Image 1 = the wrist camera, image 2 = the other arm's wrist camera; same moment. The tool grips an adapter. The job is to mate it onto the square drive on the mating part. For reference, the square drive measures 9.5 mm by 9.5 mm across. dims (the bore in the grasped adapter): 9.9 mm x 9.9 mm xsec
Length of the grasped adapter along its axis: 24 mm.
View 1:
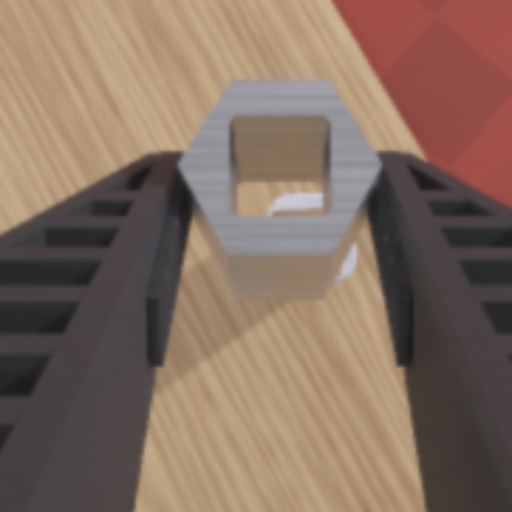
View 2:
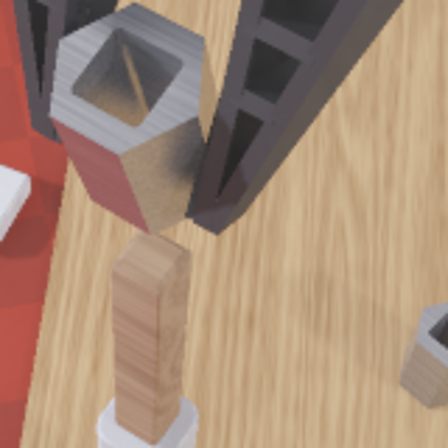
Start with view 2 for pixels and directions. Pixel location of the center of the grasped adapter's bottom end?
[158, 167]
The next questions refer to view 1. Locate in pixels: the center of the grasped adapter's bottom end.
[280, 223]
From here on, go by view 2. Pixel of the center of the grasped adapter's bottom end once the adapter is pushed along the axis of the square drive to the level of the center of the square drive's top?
[155, 276]
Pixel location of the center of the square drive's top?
[151, 255]
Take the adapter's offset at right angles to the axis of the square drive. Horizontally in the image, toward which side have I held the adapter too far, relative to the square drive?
The right.
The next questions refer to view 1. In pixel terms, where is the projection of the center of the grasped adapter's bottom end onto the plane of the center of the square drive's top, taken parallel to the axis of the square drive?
[287, 223]
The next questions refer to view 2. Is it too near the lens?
Yes
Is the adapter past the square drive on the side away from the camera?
No
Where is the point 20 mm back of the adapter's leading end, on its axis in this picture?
[132, 93]
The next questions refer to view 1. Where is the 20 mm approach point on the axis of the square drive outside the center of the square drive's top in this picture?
[303, 246]
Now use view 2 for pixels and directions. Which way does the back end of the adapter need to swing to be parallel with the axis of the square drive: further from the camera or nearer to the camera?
further
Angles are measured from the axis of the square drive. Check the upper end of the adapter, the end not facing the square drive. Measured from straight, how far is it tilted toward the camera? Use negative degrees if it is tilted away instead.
10°
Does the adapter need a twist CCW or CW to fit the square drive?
It needs a 2° twist CCW.
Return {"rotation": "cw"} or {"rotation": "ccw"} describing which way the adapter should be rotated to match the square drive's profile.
{"rotation": "ccw"}
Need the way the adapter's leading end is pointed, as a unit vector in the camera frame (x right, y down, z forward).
[0.21, 0.32, 0.92]
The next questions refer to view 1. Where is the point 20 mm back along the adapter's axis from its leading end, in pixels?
[280, 175]
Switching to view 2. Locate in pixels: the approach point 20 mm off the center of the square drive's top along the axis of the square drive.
[153, 180]
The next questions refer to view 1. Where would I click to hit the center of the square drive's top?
[306, 243]
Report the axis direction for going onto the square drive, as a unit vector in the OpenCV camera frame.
[0.04, 0.23, 0.97]
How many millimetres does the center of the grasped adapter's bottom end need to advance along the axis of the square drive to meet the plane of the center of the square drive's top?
28.1 mm
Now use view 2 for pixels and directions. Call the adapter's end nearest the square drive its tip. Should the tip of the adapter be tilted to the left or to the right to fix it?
The tip should be tilted to the left.
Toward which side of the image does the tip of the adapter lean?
Right
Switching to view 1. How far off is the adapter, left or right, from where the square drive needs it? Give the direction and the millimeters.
2.6 mm left
